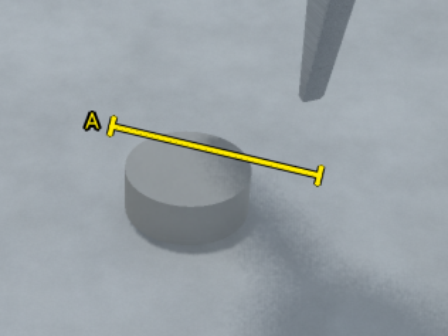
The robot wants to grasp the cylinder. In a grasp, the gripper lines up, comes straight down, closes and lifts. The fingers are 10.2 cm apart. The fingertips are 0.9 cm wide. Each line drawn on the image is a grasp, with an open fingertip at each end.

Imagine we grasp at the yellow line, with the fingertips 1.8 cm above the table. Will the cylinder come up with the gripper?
No
